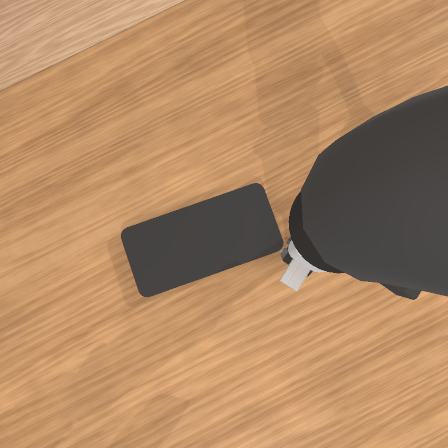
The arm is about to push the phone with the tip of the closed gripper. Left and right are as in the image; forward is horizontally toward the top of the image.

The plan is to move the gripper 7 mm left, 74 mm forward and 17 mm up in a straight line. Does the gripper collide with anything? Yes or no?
No
